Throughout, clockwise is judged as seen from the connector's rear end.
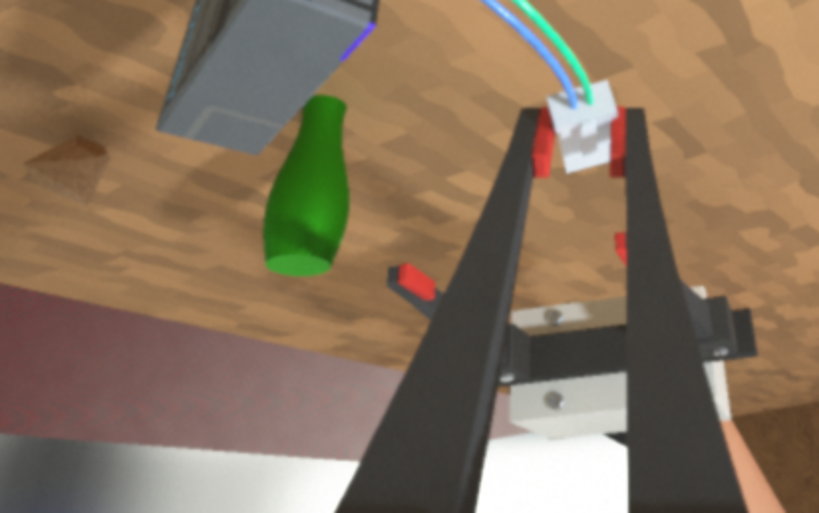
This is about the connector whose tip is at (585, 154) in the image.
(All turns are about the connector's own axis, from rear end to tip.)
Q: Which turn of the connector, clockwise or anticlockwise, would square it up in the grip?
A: clockwise
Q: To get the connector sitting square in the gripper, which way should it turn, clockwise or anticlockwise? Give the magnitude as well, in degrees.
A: 17 degrees clockwise
